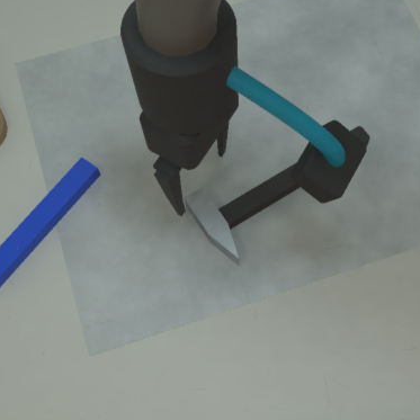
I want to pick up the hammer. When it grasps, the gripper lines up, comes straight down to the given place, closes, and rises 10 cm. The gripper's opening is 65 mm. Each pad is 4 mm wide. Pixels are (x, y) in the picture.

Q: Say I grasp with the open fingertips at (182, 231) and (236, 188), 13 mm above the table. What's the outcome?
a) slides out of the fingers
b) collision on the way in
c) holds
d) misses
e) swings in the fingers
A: c
